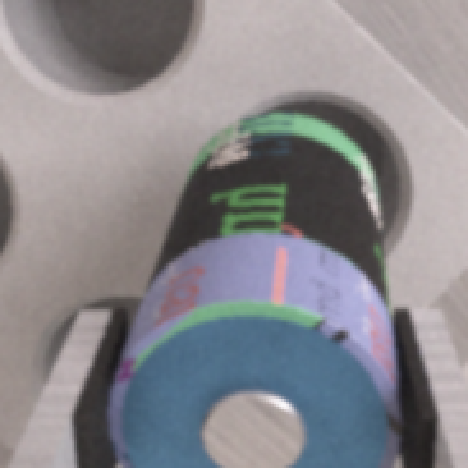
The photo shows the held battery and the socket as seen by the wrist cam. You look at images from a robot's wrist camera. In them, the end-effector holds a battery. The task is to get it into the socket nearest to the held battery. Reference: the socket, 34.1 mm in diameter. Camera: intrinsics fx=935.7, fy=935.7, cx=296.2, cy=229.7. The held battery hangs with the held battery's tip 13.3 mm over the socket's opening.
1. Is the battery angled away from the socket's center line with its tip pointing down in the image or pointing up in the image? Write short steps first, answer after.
Tip at (281, 204)
50 mm back along its center line: (260, 373)
If it were straight, that would be at (275, 300)
The difference has a component of 76.8 px down in the image
At about 7.83 px/mm, that's 76.8 / 7.83 = 9.8 mm
Its back end leans asin(9.8 / 50) = 11° that way, so its tip points up in the image
Answer: Up
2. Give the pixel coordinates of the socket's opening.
(309, 194)
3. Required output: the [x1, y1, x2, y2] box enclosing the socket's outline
[217, 102, 401, 282]
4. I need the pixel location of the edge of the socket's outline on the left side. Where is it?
(216, 194)
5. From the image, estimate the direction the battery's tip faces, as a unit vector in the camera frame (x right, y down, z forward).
[0.03, -0.44, 0.90]
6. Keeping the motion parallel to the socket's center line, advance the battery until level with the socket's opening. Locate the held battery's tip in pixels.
(282, 187)
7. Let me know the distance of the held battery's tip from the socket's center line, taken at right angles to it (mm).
5.1 mm
